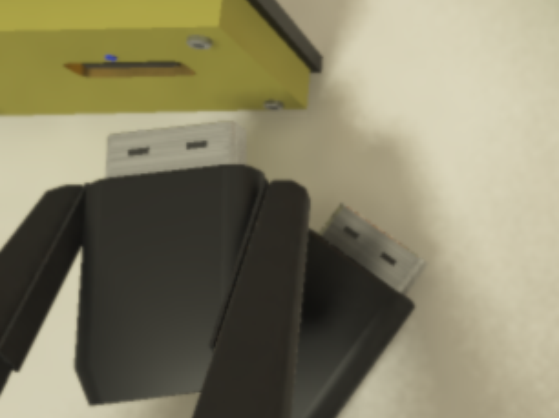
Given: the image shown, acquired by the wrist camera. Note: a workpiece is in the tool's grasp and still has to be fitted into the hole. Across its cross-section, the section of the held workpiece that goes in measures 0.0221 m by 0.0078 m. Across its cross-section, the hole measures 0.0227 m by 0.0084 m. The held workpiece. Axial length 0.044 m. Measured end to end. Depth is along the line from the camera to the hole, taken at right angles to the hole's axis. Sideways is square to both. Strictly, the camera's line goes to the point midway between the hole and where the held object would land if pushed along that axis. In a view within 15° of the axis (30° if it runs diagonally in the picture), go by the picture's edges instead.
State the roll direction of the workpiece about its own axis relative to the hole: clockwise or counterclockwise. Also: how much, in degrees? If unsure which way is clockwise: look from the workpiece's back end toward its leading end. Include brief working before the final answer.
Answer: Across its leading end, its midline runs from (114, 140) to (241, 125)
Matched to the hole, that would run from (115, 140) to (241, 125)
So it's rolled about 0°
Answer: 0 deg
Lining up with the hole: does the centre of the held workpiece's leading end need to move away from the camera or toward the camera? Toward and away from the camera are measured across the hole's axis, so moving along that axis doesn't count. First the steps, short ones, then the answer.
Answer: Leading end at (178, 133), hole at (131, 69)
Gap along the axis ≈ 15.0 mm
Pushed straight in, it lands at (189, 53)
Its miss has a component of 23.0 px toward the camera
Scale that way ≈ 1.7 px/mm
Offset = 23.0 / 1.7 = 13.5 mm
Answer: Away
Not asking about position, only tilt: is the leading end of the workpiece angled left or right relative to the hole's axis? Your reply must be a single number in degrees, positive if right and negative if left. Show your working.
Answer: Leading end at (178, 133)
30 mm back along its center line: (173, 305)
If it were straight, that would be at (156, 307)
The difference has a component of 16.8 px right
At about 6.73 px/mm, that's 16.8 / 6.73 = 2.5 mm
Its back end leans asin(2.5 / 30) = 5° that way, so its leading end points left
Answer: -5
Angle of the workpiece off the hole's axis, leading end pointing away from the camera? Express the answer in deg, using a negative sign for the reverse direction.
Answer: 3
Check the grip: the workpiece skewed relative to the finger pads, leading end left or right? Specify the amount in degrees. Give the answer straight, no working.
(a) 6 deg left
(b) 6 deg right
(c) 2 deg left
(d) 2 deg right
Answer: a
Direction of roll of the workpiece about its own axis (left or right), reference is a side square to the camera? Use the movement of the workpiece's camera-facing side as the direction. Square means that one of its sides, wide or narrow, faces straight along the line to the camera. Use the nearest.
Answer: Left
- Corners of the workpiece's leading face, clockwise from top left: (102, 134), (233, 119), (250, 131), (126, 146)
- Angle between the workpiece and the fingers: 28 deg
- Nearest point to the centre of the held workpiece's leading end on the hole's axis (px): (119, 145)
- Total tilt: 6 deg
